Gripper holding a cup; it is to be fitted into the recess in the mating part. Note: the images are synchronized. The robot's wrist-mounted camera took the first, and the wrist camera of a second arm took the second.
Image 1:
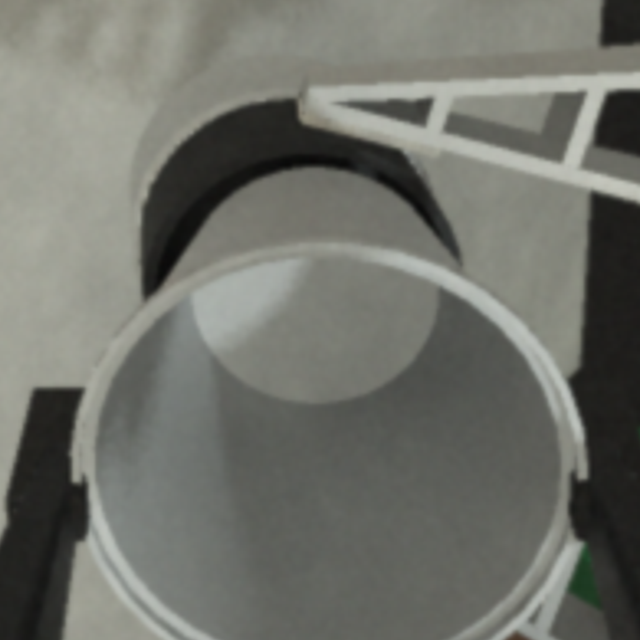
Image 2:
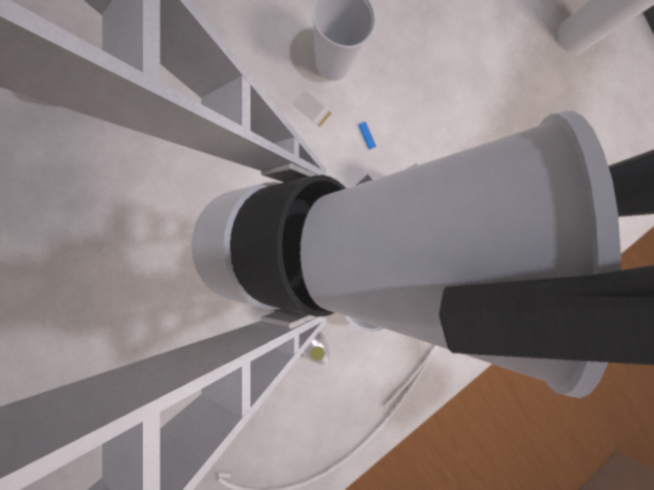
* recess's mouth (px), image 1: [302, 295]
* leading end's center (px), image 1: [313, 290]
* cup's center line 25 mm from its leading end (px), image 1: [317, 359]
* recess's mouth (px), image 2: [330, 245]
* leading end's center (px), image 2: [334, 251]
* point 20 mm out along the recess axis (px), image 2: [381, 245]
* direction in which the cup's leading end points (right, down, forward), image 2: [-0.86, 0.02, 0.51]
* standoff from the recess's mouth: 2.5 mm
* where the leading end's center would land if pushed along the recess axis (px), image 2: [329, 251]
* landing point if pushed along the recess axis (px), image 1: [311, 283]
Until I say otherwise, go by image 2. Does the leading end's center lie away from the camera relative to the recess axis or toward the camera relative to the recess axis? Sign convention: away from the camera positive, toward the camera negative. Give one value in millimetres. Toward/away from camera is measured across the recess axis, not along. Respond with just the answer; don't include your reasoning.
-0.8
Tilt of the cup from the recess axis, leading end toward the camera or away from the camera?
toward
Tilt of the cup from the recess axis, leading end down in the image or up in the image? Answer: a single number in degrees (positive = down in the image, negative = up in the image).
1.0
